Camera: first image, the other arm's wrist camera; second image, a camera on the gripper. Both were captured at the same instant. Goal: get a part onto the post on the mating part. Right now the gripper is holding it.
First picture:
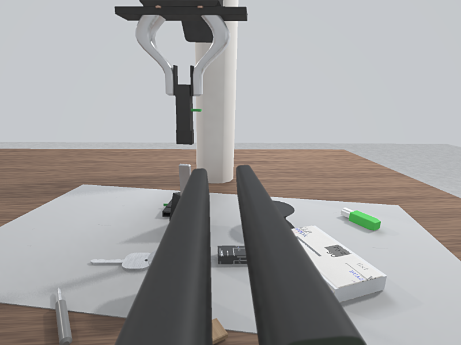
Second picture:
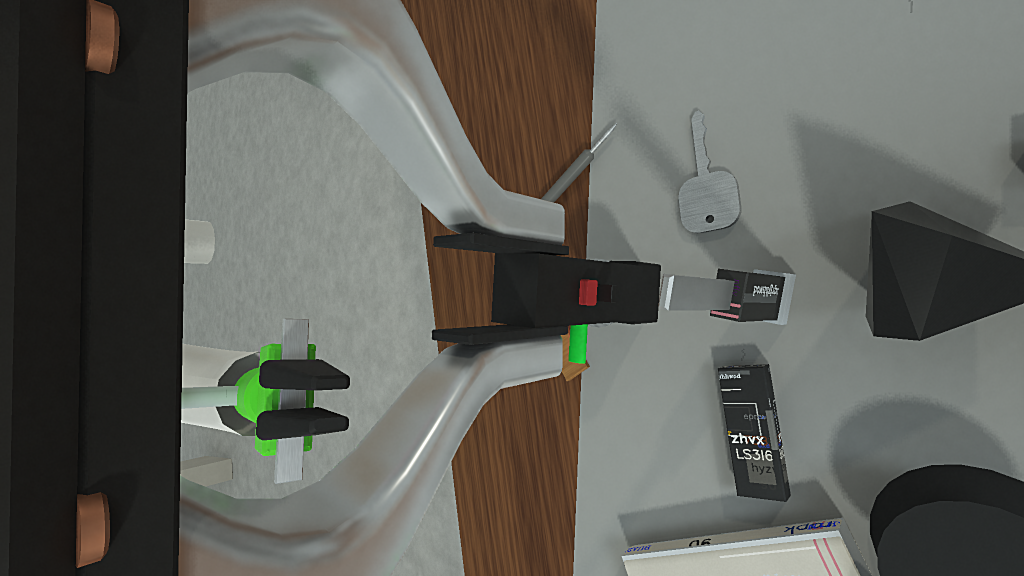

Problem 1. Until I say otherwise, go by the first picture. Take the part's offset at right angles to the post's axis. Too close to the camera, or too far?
Too far.

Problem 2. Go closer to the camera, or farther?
Closer.

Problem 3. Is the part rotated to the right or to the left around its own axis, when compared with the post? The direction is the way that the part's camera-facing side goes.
right

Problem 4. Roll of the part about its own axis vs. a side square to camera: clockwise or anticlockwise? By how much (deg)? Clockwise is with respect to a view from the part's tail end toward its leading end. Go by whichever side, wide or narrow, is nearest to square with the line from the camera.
Hard to tell from this view: probably between 38.0° clockwise and 9.0° clockwise. A closer look or another angle would help.

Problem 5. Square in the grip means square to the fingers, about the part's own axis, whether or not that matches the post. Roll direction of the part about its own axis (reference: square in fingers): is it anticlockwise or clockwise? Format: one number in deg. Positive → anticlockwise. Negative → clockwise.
-2.7

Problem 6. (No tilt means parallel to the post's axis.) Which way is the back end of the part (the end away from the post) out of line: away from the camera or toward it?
Away from the camera

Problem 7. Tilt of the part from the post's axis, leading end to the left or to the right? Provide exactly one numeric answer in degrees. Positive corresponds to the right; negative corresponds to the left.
-1.7

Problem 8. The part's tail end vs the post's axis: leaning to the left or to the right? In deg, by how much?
1.7° right

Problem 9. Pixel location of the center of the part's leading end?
(185, 143)

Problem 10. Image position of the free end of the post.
(184, 164)

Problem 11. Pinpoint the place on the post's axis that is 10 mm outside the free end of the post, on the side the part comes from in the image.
(184, 154)

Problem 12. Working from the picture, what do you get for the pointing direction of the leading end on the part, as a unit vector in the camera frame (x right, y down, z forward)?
[-0.02, 0.96, 0.28]

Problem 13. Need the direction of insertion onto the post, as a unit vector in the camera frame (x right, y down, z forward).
[0.00, 0.93, 0.36]

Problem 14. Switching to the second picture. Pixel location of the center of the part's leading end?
(645, 292)

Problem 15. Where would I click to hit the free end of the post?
(664, 291)

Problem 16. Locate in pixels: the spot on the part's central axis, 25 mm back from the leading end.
(596, 291)

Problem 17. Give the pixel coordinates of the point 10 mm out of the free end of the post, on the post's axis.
(647, 291)

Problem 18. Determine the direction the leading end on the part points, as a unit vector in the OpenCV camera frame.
[0.66, 0.02, 0.75]

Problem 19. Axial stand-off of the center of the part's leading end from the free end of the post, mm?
19 mm

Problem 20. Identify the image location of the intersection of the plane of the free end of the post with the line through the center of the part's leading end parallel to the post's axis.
(678, 293)

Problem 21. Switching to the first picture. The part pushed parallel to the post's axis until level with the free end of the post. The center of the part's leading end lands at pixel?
(186, 162)
